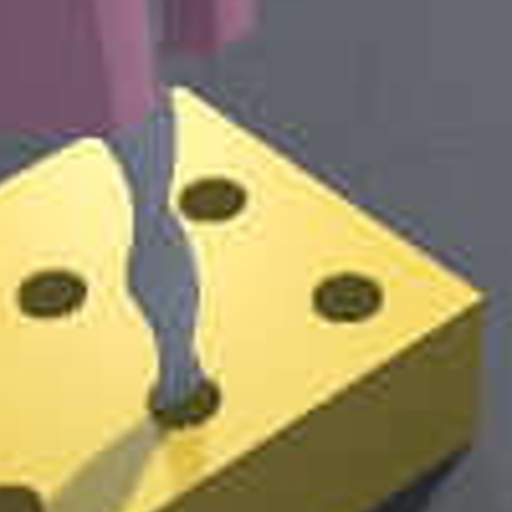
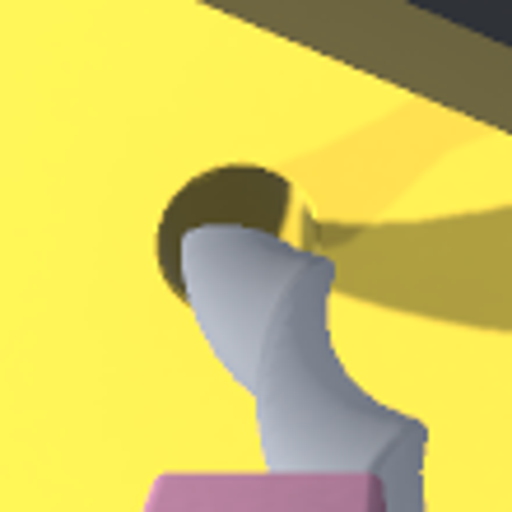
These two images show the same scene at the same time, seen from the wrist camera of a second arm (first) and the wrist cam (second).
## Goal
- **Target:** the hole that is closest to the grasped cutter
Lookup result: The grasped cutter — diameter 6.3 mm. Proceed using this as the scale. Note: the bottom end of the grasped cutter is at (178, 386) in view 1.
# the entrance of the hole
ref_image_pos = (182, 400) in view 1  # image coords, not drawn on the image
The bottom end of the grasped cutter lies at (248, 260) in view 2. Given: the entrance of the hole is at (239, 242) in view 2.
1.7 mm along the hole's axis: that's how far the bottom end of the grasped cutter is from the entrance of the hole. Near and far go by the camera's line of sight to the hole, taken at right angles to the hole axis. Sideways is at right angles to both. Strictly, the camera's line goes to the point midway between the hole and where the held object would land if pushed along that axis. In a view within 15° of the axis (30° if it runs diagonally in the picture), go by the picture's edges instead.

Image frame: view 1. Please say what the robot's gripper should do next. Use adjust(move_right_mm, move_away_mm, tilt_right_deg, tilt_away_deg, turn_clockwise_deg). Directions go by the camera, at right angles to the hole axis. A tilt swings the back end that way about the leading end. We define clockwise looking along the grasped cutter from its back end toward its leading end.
adjust(0.2, 0.0, 1, 0, 0)
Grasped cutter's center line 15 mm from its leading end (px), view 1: (157, 255)
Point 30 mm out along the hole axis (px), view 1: (145, 118)
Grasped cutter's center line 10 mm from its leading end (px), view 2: (298, 356)
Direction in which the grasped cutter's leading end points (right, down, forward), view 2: [-0.28, -0.54, 0.80]
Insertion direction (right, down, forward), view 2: [-0.27, -0.52, 0.81]
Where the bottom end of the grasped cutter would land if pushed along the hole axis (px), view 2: (241, 245)
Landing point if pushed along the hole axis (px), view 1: (180, 400)
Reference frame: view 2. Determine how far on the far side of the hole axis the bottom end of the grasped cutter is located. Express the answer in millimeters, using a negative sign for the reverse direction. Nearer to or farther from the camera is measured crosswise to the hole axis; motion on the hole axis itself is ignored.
0
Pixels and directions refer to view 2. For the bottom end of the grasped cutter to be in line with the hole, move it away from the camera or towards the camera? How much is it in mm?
0 mm
